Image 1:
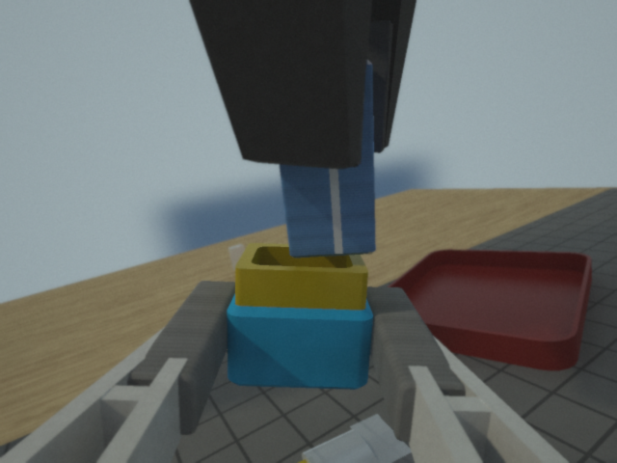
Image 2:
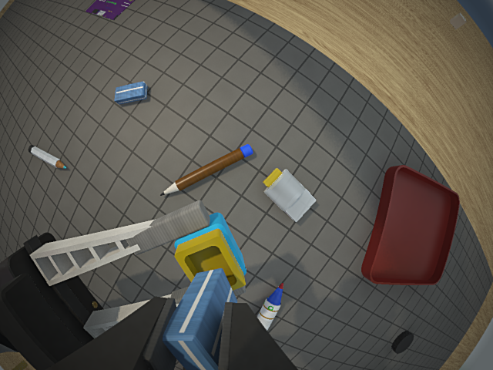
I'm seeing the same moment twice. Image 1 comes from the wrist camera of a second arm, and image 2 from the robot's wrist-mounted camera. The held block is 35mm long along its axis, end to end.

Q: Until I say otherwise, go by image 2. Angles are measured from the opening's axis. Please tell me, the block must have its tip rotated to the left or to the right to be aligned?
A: To the left.
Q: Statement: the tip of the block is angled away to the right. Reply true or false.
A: true
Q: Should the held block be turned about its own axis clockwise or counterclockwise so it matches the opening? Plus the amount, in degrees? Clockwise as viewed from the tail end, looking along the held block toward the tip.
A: 3.6 degrees counterclockwise
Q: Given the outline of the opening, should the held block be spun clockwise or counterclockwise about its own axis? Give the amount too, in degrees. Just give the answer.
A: 3.6 degrees counterclockwise
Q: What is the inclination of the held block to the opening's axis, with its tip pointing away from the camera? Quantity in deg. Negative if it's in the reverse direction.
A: 1.6
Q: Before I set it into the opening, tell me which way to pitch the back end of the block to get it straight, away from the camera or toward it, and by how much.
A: Away from the camera by 1.6°
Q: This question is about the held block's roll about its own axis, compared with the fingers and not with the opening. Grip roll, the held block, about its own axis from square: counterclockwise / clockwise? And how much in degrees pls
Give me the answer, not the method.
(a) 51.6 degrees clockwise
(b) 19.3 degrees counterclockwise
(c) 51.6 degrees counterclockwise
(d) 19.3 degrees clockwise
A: b
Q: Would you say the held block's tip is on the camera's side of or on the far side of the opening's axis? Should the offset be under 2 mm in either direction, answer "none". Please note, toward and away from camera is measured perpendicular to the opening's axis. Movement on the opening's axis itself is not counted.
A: far side
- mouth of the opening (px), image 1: (302, 256)
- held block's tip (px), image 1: (332, 245)
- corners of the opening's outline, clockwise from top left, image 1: (258, 245), (346, 249), (354, 268), (249, 264)
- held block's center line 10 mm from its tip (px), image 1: (329, 199)
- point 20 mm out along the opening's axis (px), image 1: (306, 158)
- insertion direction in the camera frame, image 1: [-0.04, 0.98, 0.21]
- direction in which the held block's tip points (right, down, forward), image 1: [0.09, 0.91, 0.41]
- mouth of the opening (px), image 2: (211, 271)
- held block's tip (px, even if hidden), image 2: (217, 286)
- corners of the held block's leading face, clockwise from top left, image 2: (199, 273), (221, 268), (235, 299), (214, 302)
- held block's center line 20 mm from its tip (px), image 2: (203, 322)
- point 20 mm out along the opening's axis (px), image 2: (211, 307)
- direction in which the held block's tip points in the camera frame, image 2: [0.11, -0.15, 0.98]
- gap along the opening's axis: 3 mm
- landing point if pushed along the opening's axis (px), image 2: (217, 283)
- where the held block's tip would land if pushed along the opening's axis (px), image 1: (332, 257)
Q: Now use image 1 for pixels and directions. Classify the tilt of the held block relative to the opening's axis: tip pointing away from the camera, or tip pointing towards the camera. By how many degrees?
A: 12.1 degrees away
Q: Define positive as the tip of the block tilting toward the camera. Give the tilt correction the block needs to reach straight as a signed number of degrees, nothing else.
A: 12.1
